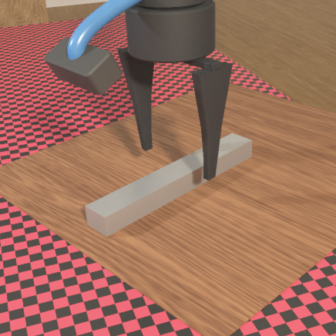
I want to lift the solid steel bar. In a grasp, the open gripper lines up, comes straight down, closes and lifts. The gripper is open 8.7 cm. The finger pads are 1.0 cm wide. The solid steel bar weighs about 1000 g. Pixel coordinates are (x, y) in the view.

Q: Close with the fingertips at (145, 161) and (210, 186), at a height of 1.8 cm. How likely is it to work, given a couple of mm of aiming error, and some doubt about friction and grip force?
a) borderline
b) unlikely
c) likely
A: a
